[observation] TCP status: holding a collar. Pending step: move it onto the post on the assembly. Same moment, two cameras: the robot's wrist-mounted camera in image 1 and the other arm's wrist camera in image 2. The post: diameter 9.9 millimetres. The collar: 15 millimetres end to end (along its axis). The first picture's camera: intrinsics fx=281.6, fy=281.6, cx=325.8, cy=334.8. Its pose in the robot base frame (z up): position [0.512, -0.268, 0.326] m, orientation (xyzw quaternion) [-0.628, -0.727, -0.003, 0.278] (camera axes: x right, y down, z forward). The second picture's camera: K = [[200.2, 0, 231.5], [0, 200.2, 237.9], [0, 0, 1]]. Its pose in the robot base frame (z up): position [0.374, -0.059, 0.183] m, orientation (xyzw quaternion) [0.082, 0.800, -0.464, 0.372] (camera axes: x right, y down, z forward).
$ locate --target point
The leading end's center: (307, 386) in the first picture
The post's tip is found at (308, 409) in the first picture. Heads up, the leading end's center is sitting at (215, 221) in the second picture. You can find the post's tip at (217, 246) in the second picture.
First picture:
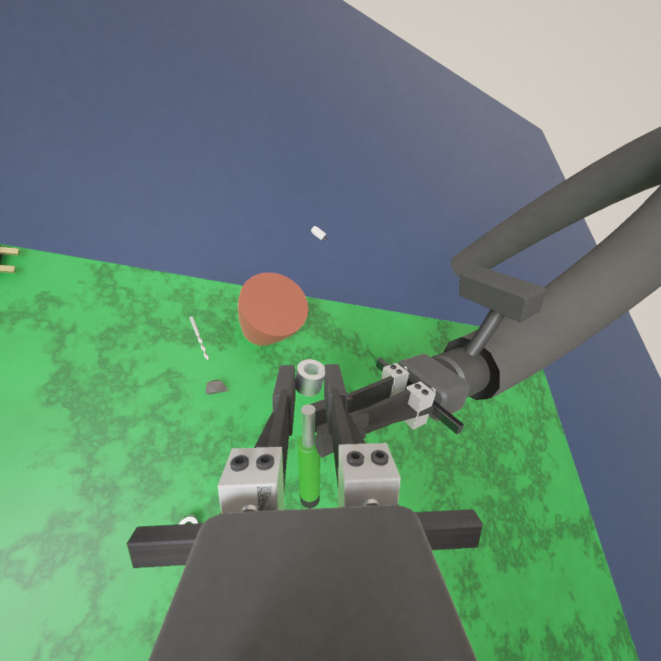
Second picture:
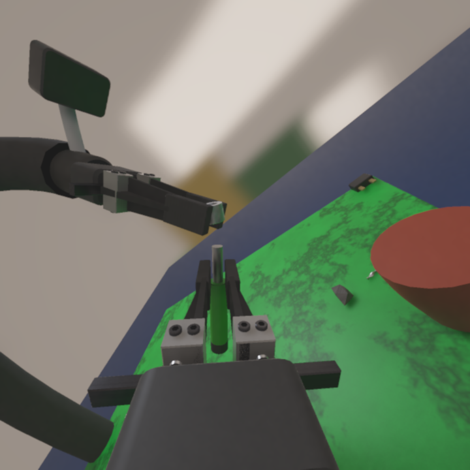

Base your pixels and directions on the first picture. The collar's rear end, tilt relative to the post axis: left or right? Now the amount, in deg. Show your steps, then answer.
Leading end at (307, 386)
10 mm back along its center line: (310, 375)
If it were straight, that would be at (307, 374)
The difference has a component of 2.6 px right
At about 1.56 px/mm, that's 2.6 / 1.56 = 1.7 mm
Its rear end leans asin(1.7 / 10) = 10° that way, so its leading end points left
Answer: right, 10 degrees

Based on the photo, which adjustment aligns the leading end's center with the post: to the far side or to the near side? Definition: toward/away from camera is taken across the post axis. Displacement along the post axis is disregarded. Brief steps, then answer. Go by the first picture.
The first picture: leading end at (307, 386), post at (308, 409)
The second picture: leading end at (215, 221), post at (217, 246)
Let g be the gap along the axis, d the offset away from the first picture's camera, and s the offset to the right in the first picture
s ≈ 0.0 mm
In the first picture it looks 15.0 mm out along the axis: 0.7 g + 0.71 d = 15.0
In the second picture it looks 22.1 mm out along the axis: 0.96 g - 0.12 d - 0.25 s = 22.1
Solving: g = 22.8 mm, d = -1.4 mm
Answer: far side

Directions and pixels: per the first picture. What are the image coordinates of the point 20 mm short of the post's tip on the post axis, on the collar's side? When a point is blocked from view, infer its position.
(307, 387)

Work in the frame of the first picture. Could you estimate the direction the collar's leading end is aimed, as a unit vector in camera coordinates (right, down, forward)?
[-0.19, 0.79, 0.58]

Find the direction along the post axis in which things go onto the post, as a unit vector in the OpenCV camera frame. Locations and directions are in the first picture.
[-0.02, 0.86, 0.51]

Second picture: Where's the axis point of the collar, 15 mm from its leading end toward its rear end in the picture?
(211, 204)

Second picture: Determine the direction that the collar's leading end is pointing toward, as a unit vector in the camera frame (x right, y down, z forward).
[0.17, 0.92, 0.35]

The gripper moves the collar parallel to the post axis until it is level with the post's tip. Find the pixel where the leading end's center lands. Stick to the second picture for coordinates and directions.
(215, 245)

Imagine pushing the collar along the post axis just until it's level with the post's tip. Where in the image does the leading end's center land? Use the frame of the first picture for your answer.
(308, 411)
